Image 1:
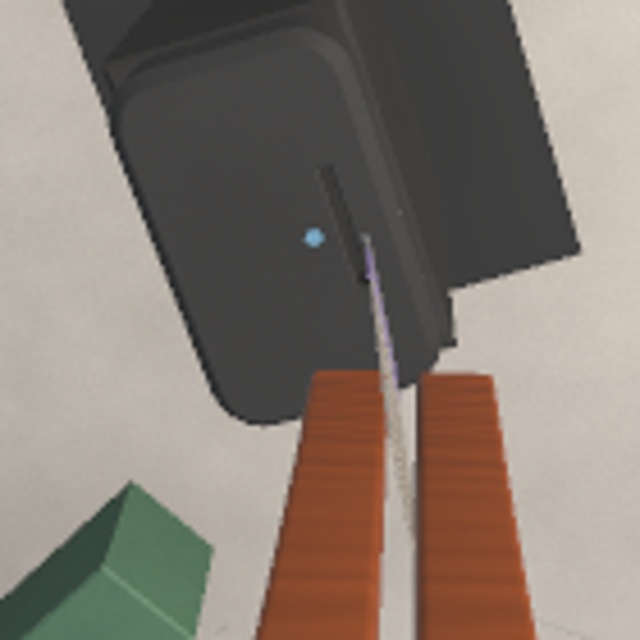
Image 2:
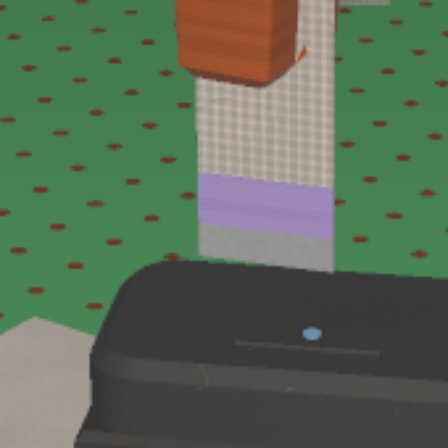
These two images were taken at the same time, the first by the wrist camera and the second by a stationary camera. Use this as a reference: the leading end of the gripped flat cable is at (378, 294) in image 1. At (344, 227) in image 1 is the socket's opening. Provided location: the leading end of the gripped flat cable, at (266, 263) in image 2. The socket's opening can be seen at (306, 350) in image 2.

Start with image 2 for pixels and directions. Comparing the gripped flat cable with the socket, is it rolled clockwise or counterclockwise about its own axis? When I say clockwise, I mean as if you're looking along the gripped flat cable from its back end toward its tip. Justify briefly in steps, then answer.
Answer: Across its tip, its midline runs from (201, 254) to (332, 271)
Matched to the socket, that would run from (199, 258) to (333, 267)
So it's rolled about 6° clockwise
So: Clockwise
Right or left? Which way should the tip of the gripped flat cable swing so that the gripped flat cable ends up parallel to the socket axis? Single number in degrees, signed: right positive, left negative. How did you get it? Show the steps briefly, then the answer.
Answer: Tip at (266, 263)
10 mm back along its center line: (265, 179)
If it were straight, that would be at (266, 176)
The difference has a component of 0.9 px left
At about 9.47 px/mm, that's 0.9 / 9.47 = 0.1 mm
Its back end leans asin(0.1 / 10) = 1° that way, so its tip points right
So: -1
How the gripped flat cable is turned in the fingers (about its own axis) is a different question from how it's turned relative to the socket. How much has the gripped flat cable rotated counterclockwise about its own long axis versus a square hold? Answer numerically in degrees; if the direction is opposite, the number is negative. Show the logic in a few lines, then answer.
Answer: Across its tip, its midline runs from (201, 254) to (332, 271)
Square in the fingers, that would run from (206, 248) to (327, 277)
So it's rolled about 12° counterclockwise
So: 12
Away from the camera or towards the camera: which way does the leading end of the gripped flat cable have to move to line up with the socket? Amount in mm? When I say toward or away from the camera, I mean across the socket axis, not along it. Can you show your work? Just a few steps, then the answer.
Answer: Image 2: tip at (266, 263), socket at (306, 350)
Image 1: tip at (378, 294), socket at (344, 227)
Let g be the gap along the axis, d the offset away from image 2's camera, and s the offset to the right in image 2
s ≈ -4.4 mm
In image 2 it looks 9.3 mm out along the axis: 0.9 g + 0.43 d = 9.3
In image 1 it looks 4.4 mm across the axis (right is positive): -0.86 d - 0.51 s = 4.4
Solving: g = 11.5 mm, d = -2.5 mm
So: 2.5 mm away
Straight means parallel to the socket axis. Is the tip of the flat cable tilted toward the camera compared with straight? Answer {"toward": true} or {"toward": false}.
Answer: {"toward": false}
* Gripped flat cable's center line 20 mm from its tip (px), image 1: (390, 389)
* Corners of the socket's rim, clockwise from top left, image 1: (317, 170), (329, 166), (370, 283), (358, 287)
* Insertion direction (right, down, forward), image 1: [-0.02, -0.27, 0.96]
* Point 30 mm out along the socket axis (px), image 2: (309, 93)
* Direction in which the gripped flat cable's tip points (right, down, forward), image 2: [0.00, 0.84, 0.54]
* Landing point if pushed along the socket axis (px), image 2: (265, 360)
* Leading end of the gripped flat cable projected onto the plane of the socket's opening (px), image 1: (379, 250)
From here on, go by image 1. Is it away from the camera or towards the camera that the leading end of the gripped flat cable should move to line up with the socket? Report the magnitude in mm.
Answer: 2.7 mm towards
